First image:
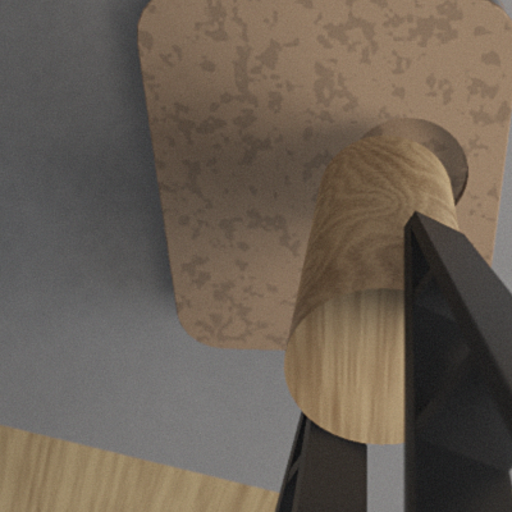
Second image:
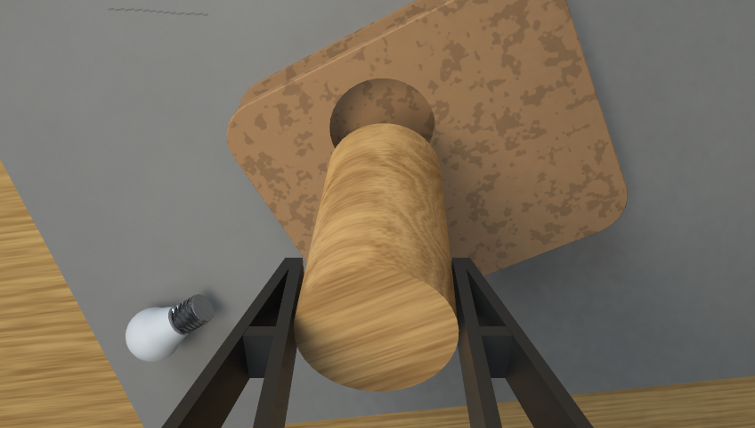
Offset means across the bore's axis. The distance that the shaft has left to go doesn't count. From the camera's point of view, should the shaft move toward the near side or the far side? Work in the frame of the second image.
Toward the near side.
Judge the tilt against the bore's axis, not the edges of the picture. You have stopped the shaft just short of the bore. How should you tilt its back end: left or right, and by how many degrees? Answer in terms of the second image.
Right, 2°
